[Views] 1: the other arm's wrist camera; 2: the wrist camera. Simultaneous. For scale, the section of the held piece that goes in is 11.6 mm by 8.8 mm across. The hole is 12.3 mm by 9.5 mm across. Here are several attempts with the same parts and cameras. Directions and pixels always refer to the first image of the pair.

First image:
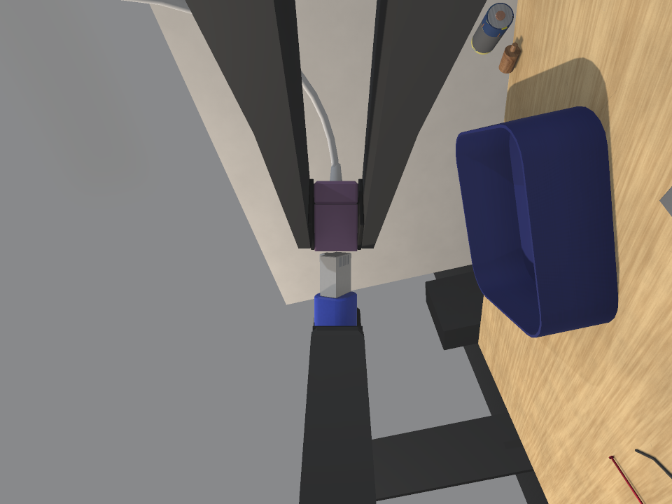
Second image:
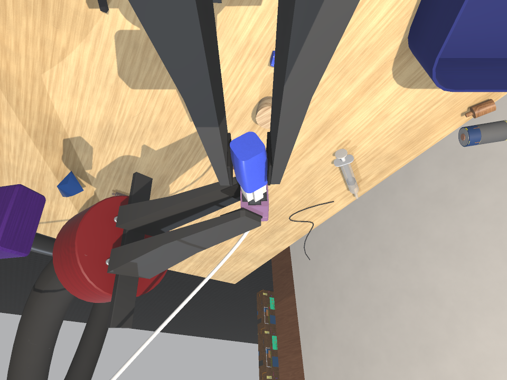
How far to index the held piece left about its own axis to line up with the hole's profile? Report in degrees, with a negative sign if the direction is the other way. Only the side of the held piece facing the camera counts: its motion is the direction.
-29
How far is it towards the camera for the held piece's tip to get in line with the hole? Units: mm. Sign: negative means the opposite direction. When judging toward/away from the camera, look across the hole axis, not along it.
0.0

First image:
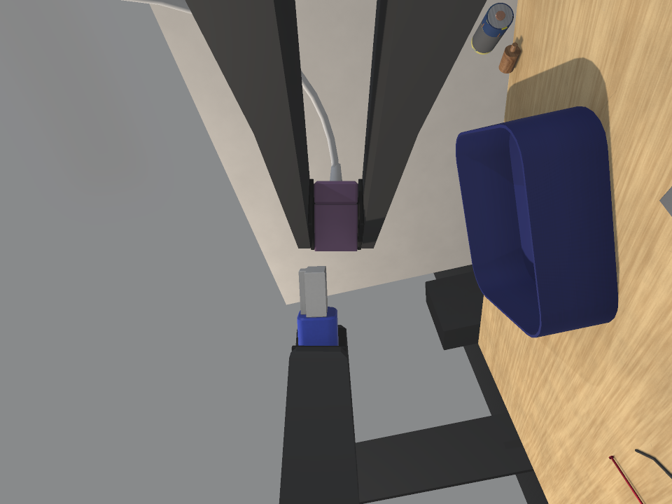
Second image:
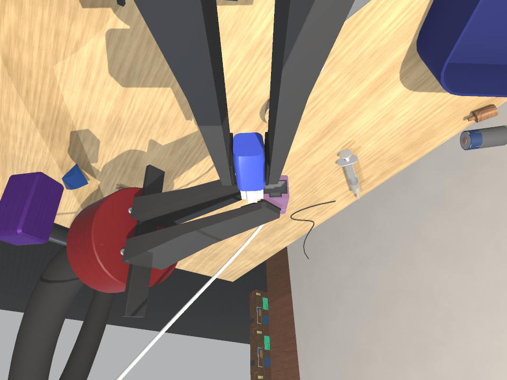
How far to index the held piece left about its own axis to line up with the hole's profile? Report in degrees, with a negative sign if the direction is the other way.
-1
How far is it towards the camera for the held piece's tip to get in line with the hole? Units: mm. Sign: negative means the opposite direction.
-12.8

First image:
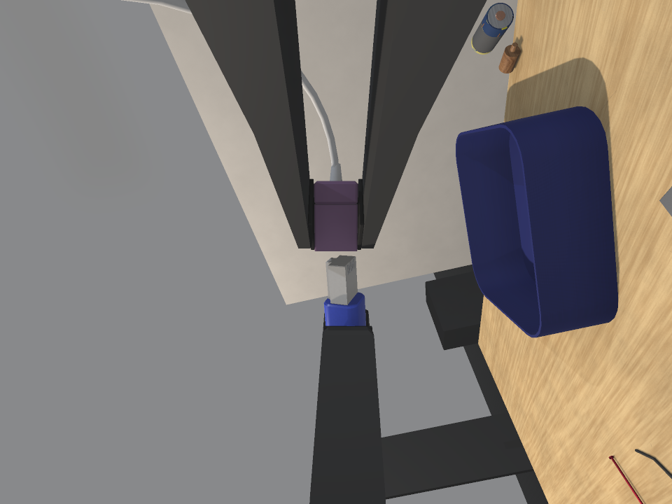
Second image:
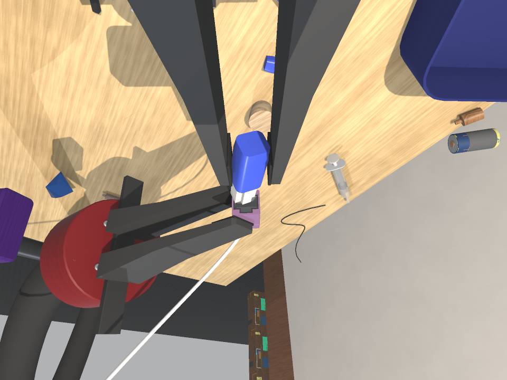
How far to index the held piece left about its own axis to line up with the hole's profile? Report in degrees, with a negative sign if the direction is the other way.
-22
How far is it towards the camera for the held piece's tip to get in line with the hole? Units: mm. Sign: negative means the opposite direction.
-1.6

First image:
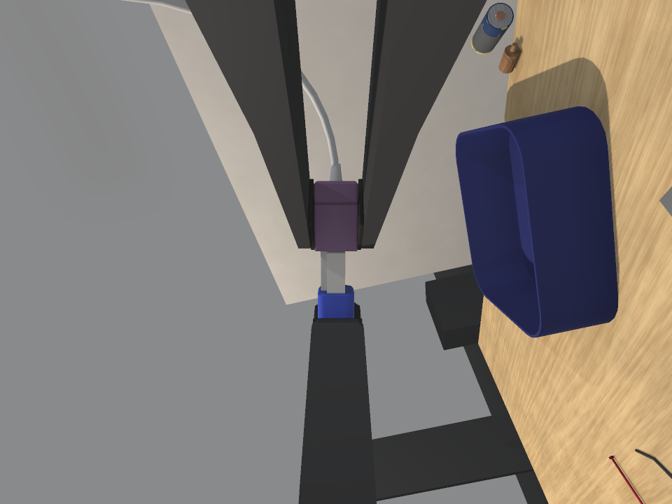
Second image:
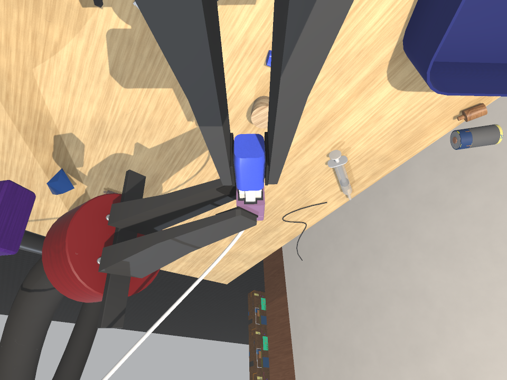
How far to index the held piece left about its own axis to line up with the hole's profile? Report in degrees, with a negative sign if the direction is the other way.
0
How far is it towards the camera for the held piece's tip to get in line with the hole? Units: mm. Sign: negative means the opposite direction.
0.0

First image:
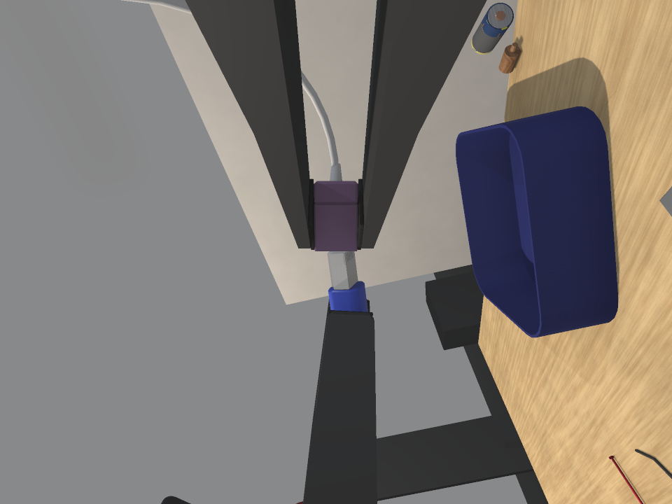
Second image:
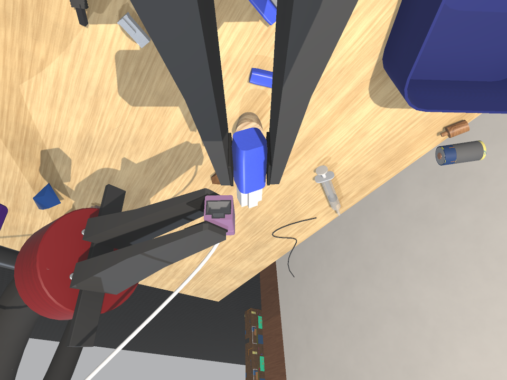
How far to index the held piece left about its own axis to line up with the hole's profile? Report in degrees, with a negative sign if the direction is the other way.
-21
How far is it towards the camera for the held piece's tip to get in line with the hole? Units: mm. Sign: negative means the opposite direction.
+16.9
